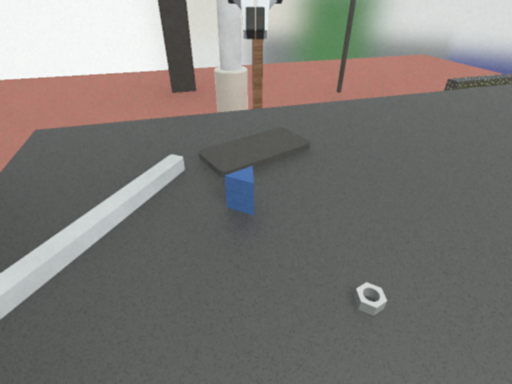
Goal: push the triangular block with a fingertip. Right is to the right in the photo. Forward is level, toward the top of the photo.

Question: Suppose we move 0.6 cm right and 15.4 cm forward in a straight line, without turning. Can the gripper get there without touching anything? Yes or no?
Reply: Yes
